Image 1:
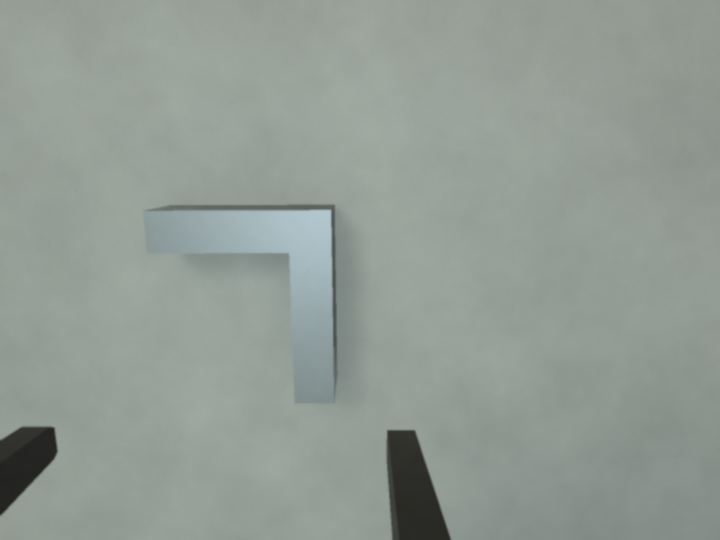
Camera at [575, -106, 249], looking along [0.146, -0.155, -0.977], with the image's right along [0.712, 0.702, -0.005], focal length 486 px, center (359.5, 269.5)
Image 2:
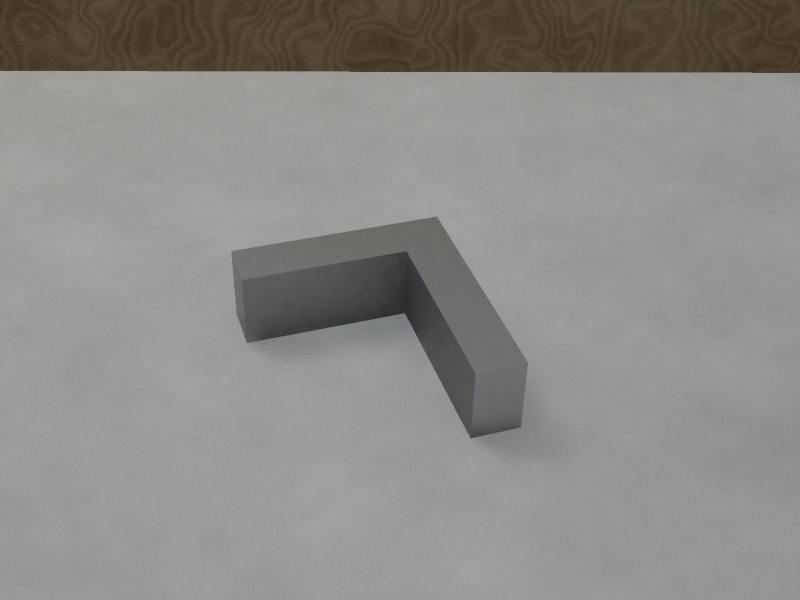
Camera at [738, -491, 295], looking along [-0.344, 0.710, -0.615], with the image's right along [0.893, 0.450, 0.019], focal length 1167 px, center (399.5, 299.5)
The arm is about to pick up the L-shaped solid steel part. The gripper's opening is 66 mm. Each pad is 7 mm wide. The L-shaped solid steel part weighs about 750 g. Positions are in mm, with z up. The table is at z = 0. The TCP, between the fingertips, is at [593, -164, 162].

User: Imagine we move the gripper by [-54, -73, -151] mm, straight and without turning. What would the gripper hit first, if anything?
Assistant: Nothing

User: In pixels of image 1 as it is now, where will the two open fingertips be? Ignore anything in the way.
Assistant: [66, 300] and [195, 301]
